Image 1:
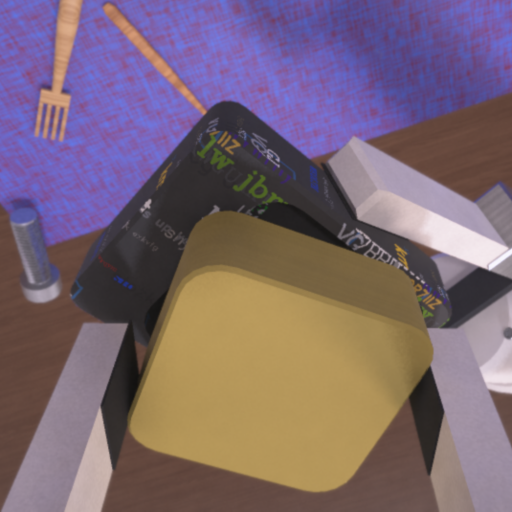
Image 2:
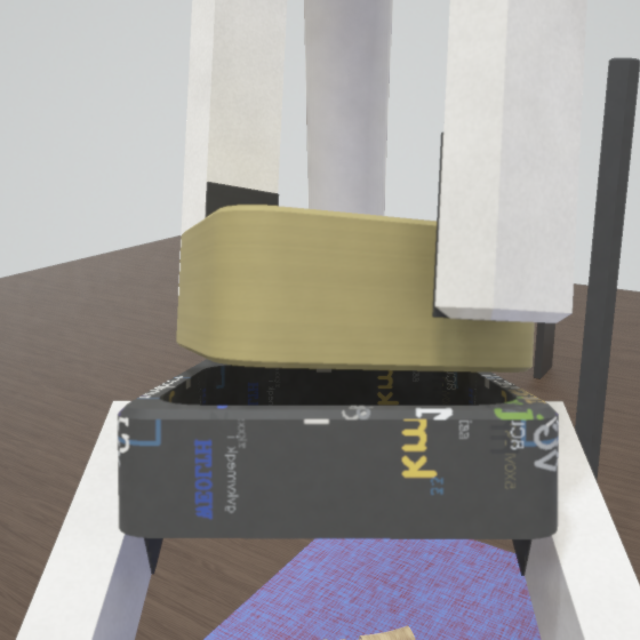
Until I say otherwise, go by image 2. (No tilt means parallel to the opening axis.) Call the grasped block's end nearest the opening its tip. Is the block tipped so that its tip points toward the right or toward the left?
Its tip points toward the left.

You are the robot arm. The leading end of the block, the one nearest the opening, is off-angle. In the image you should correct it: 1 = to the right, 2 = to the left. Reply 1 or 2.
1

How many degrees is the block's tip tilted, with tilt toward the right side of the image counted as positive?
-2.9°

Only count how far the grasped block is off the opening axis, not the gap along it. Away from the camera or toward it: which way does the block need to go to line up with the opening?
toward

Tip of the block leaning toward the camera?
Yes

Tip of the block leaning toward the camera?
Yes
